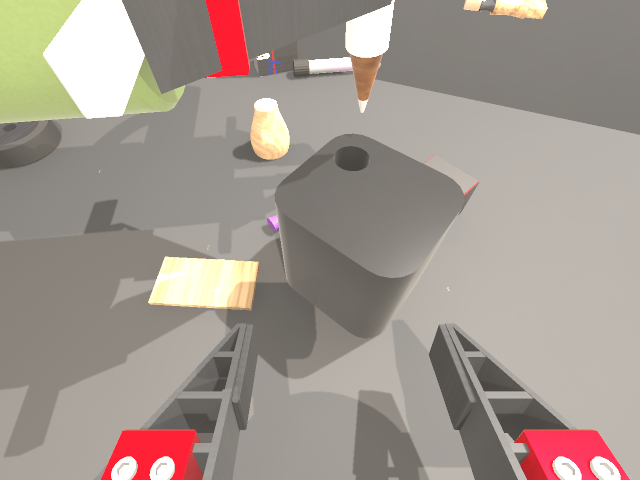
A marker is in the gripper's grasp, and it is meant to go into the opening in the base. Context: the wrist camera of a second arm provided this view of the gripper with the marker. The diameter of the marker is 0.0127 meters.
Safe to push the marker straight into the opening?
No. Tilt the marker's upper end 3.4° right and 4.1° away from the camera, pivoting on its bottom. Move the marker 1.5 mm left and 6.0 mm towards the camera. Then guide it straight in.
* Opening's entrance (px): (351,158)
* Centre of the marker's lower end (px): (362,111)
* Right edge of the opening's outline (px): (370,160)
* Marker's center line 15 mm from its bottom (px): (364,72)
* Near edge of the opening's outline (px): (350,171)
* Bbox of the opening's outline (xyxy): [333, 146, 370, 171]
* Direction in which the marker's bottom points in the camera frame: [0.07, 0.52, 0.85]
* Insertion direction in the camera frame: [0.00, 0.57, 0.82]
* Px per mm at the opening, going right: 2.6
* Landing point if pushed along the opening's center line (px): (356,148)
